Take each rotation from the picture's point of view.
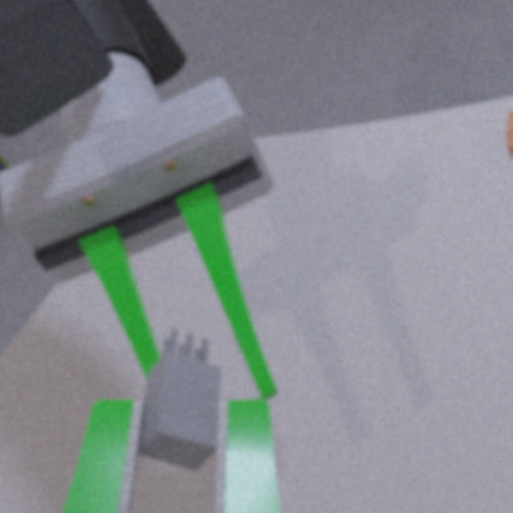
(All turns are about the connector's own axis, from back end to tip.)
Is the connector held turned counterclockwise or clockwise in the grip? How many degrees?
Clockwise, 28 degrees

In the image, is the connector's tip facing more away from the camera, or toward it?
Away

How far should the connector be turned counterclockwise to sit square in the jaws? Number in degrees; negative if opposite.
28
